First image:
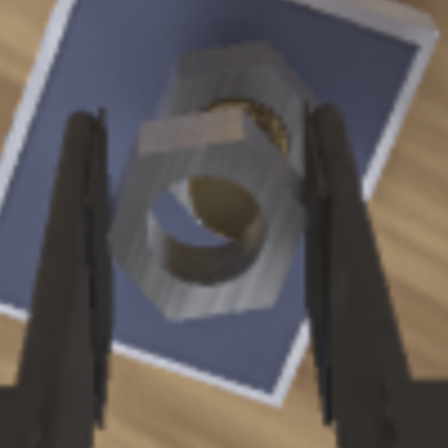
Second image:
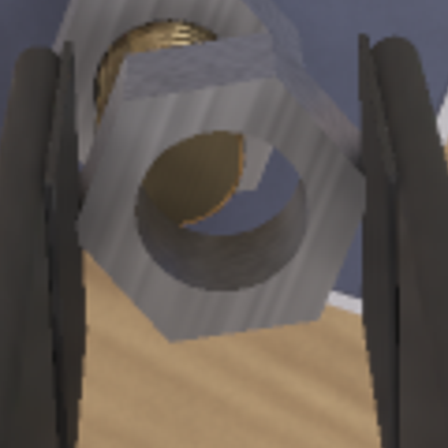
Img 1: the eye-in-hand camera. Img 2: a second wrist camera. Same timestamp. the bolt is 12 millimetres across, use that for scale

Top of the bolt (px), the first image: (240, 193)
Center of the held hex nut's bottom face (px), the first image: (205, 194)
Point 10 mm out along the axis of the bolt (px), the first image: (243, 229)
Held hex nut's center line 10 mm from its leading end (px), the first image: (206, 230)
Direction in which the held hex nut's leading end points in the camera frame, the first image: [0.05, -0.27, 0.96]
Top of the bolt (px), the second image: (168, 158)
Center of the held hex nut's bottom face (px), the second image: (220, 158)
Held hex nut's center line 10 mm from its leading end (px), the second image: (221, 211)
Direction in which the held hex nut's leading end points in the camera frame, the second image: [0.05, -0.27, 0.96]
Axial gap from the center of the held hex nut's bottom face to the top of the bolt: 0.2 mm
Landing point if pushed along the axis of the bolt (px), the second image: (220, 158)
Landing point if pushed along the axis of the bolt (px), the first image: (205, 193)
